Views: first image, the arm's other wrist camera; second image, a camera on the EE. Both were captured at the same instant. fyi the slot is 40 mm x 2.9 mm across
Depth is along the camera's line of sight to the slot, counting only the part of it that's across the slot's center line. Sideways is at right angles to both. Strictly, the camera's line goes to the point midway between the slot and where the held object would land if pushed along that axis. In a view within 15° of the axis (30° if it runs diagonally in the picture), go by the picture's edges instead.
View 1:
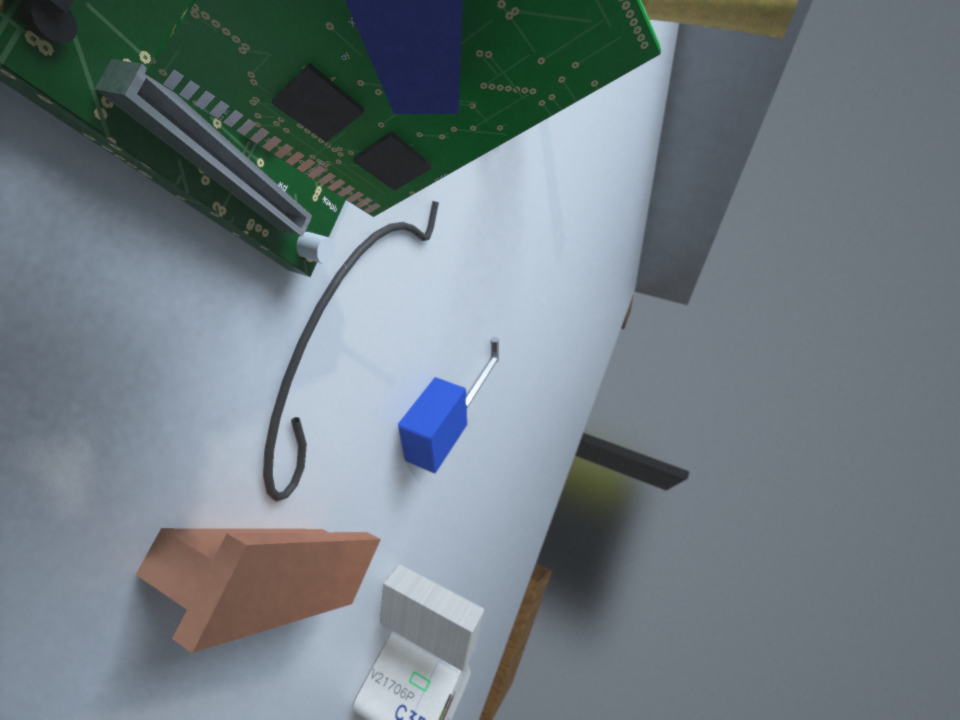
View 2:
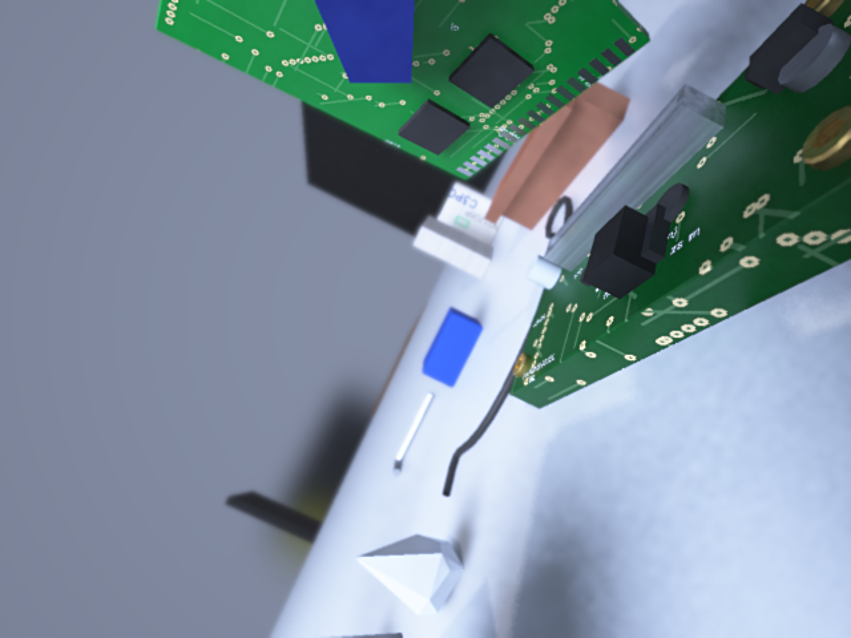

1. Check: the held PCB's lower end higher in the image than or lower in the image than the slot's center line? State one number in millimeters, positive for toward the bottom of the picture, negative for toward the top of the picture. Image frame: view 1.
-4
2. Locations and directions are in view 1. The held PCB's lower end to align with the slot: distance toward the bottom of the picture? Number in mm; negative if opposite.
+4
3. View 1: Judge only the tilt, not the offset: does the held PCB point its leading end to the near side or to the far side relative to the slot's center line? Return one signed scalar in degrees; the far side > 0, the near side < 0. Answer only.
+11
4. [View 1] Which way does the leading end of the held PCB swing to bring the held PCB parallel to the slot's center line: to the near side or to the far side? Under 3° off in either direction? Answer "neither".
Near side
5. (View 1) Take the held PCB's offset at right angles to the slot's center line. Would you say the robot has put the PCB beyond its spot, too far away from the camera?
No
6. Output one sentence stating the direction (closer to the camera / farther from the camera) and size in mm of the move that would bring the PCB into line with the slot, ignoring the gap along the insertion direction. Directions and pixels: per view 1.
Move it 6 mm farther from the camera.
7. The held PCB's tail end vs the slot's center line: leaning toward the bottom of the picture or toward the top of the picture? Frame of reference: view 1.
Up
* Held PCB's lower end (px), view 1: (280, 155)
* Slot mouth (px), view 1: (239, 169)
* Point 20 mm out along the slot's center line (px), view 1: (323, 189)
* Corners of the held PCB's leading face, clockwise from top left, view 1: (147, 66), (373, 210), (372, 217), (144, 75)
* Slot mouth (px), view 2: (599, 188)
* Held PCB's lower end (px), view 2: (541, 120)
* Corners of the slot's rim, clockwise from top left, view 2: (678, 95), (675, 106), (547, 251), (550, 241)
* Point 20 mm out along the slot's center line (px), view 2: (504, 140)
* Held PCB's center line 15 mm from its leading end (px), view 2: (475, 77)
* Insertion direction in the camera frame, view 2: [0.90, 0.44, 0.05]
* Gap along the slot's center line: 16 mm
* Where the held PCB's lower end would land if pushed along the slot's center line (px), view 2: (623, 163)
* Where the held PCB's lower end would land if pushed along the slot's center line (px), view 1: (210, 140)
